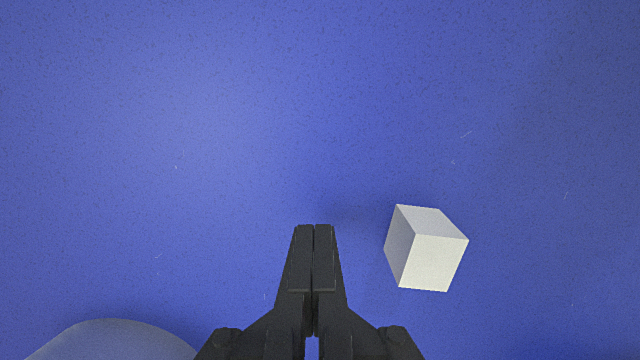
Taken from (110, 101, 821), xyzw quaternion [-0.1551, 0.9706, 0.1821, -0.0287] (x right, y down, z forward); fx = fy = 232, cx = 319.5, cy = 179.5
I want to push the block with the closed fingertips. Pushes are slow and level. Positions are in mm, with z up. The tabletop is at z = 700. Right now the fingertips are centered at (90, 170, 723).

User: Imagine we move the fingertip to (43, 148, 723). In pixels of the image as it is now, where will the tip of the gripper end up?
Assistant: (419, 232)

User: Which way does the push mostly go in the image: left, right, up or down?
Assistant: right

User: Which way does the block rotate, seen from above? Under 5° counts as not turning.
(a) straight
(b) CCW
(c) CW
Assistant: c

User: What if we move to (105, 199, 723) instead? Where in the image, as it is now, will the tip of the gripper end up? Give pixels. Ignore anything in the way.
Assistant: (273, 278)
